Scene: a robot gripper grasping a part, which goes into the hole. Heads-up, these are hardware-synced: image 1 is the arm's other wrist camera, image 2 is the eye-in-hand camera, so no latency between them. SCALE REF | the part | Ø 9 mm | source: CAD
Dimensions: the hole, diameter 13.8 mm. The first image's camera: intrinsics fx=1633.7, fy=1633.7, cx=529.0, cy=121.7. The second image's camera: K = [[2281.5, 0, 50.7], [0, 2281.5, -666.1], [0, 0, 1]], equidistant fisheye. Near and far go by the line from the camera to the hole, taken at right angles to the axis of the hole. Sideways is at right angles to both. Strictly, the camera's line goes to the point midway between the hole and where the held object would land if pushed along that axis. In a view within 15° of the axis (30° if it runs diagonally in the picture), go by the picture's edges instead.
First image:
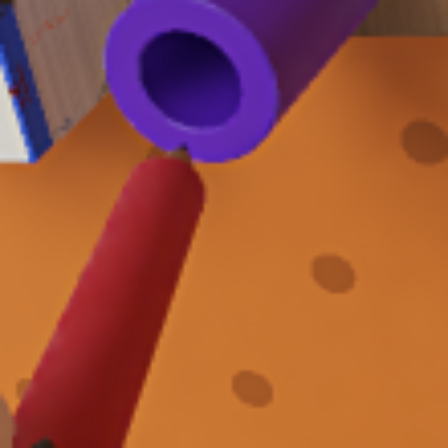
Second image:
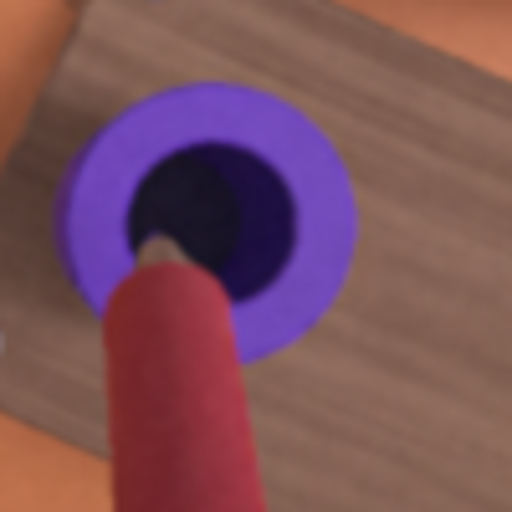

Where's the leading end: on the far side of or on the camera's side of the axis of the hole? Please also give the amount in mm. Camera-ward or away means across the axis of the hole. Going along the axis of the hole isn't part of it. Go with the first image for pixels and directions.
far side, 0.7 mm
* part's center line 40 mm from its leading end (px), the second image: (185, 479)
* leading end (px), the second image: (156, 234)
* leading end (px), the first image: (184, 147)
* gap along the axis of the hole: 9.1 mm
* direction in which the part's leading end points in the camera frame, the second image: [0.00, 0.00, 1.00]
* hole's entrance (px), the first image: (189, 82)
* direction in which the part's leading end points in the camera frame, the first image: [-0.07, -0.31, 0.95]
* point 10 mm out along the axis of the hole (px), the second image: (222, 226)
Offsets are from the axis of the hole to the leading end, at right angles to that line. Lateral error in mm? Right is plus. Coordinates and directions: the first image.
5.0 mm
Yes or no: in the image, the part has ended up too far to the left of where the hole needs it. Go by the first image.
No
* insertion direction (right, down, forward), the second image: [-0.02, 0.37, 0.93]
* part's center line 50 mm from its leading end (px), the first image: (111, 325)
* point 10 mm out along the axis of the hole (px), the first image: (152, 119)
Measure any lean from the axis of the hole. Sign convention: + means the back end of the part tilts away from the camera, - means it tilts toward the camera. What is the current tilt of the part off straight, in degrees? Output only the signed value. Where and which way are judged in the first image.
-20.9
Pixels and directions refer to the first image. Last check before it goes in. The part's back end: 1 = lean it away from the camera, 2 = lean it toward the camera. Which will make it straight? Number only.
1
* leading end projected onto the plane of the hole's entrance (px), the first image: (215, 112)
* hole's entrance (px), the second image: (211, 225)
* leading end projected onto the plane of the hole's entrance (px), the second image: (149, 233)
